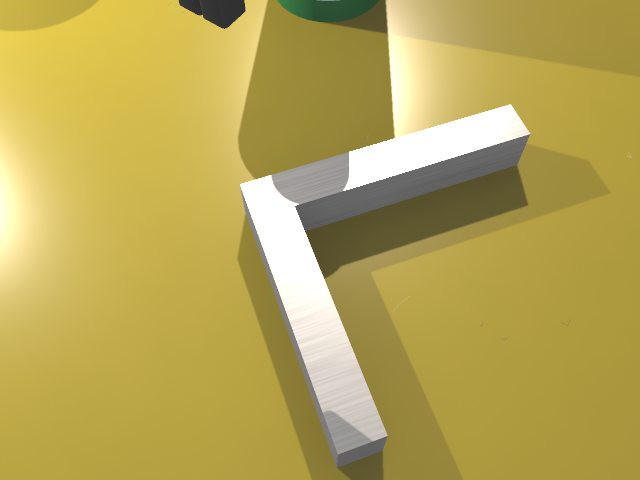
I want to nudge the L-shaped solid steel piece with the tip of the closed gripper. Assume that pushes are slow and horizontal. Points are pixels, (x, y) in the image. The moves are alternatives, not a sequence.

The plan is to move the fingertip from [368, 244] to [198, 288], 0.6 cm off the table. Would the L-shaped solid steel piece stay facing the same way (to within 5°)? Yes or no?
Yes

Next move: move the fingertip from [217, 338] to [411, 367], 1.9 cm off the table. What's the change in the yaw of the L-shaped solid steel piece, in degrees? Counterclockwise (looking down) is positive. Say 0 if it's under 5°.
27

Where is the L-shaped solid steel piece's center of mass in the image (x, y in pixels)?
[357, 237]

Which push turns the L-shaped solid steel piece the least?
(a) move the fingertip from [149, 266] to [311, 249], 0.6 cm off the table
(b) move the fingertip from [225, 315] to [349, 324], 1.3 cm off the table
(a)

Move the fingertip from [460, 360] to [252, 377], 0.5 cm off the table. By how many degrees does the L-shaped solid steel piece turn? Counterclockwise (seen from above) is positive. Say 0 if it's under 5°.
-29

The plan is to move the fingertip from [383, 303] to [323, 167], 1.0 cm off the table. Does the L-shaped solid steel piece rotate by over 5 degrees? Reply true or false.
false

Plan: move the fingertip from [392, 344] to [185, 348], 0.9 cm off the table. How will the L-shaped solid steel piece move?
It slides, and turns clockwise by about 40° (seen from above).

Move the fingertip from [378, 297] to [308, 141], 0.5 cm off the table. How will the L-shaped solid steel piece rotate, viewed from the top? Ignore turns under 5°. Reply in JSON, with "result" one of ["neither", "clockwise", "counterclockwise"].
{"result": "neither"}

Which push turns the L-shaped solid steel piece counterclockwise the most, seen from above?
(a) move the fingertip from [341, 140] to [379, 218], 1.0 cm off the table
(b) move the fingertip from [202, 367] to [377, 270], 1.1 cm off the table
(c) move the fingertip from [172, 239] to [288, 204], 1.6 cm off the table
(b)

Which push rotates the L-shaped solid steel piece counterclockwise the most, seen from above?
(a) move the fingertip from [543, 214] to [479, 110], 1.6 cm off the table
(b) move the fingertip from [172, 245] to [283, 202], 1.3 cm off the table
(a)
